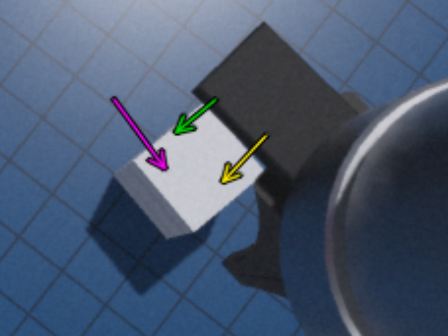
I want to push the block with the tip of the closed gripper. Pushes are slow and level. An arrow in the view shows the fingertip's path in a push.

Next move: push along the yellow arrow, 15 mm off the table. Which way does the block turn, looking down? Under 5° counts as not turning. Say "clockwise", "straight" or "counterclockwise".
clockwise
